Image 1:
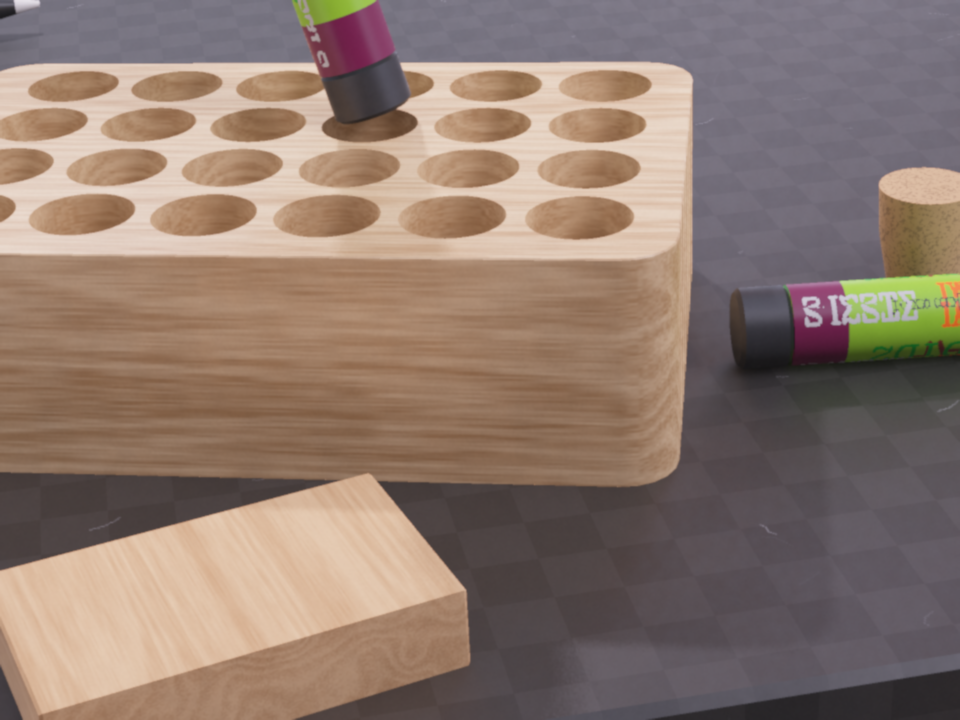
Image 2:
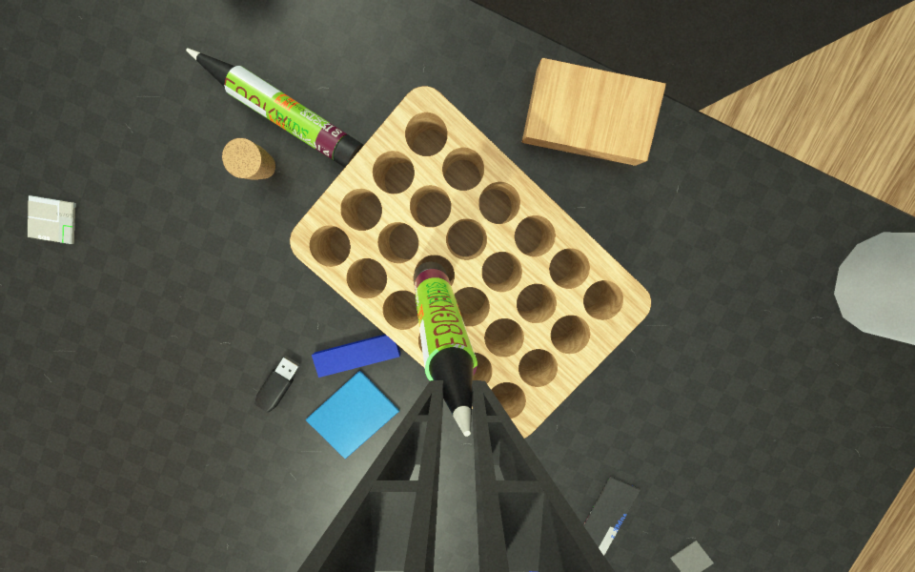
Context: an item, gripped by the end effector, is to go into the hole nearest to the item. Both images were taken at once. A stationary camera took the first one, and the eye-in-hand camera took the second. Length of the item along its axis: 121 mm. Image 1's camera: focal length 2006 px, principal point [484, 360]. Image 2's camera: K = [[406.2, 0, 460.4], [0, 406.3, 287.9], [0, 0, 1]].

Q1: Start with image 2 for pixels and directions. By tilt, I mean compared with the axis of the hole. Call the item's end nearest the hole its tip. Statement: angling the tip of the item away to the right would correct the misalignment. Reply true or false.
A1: true

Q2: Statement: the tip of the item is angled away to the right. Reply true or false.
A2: false

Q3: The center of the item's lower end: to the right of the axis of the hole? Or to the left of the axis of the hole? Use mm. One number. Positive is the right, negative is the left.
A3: -2

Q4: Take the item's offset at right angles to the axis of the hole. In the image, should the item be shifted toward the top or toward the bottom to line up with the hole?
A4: Toward the top

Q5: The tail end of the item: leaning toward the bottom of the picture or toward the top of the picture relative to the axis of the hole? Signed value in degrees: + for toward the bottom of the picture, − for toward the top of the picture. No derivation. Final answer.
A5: 15

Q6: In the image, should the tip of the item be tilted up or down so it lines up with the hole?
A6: down

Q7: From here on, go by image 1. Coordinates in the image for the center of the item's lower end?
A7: [374, 110]

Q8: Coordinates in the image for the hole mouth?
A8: [369, 124]

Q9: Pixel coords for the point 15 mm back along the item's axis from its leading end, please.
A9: [353, 50]

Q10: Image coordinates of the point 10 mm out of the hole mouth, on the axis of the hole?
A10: [366, 84]

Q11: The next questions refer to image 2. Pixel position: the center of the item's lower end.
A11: [430, 277]

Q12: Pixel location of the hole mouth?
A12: [434, 275]

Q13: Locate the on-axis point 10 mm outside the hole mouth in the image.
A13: [433, 277]

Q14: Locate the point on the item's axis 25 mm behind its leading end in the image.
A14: [434, 295]

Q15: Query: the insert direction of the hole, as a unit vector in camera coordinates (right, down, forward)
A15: [-0.01, -0.13, 0.99]

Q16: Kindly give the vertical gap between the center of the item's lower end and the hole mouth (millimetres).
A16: 3

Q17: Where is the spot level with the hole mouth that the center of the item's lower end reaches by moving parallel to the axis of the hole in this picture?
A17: [430, 276]

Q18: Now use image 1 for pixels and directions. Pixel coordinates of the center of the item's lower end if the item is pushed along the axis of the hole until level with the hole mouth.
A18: [375, 121]
